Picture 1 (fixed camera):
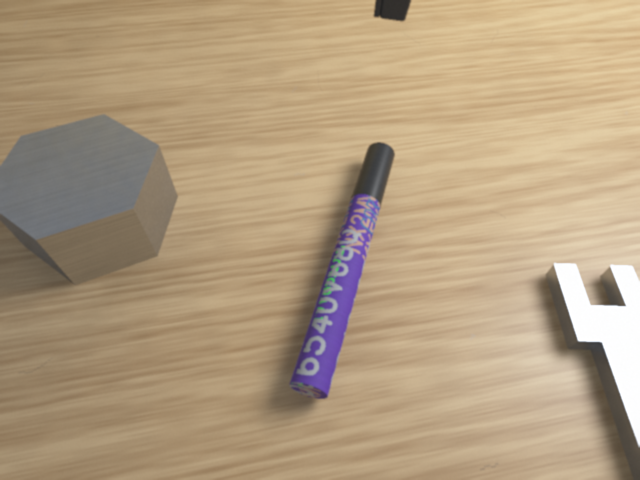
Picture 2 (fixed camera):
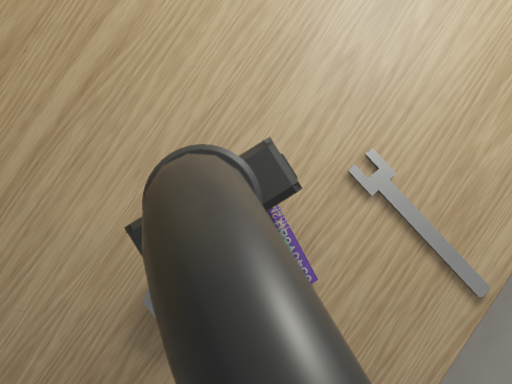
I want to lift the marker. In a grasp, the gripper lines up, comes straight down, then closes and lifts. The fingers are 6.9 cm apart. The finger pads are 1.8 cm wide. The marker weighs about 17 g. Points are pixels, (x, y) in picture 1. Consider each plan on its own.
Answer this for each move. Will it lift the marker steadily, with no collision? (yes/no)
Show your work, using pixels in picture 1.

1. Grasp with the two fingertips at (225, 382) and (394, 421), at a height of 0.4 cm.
Way in: clear.
The fingers overlap it by 1.2 cm from their tips.
Width at the pads: 1.5 cm
Once gripped, the pads press on it head-on.
Weight: about 17 g
Center of mass: (351, 250), 6.9 cm horizontally from the middle of where it's gripped
The pads can hold that.
Answer: yes

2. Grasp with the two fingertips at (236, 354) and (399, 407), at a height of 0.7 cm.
Way in: clear.
The fingers overlap it by 0.9 cm from their tips.
Width at the pads: 1.6 cm
Once gripped, the pads press on it head-on.
Weight: about 17 g
Center of mass: (351, 250), 6.5 cm horizontally from the middle of where it's gripped
The pads can hold that.
Answer: yes

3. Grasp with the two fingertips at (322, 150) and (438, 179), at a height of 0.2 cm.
Way in: clear.
The fingers overlap it by 1.4 cm from their tips.
Width at the pads: 1.6 cm
Once gripped, the pads press on it head-on.
Weight: about 17 g
Center of mass: (351, 250), 6.5 cm horizontally from the middle of where it's gripped
The pads can hold that.
Answer: yes
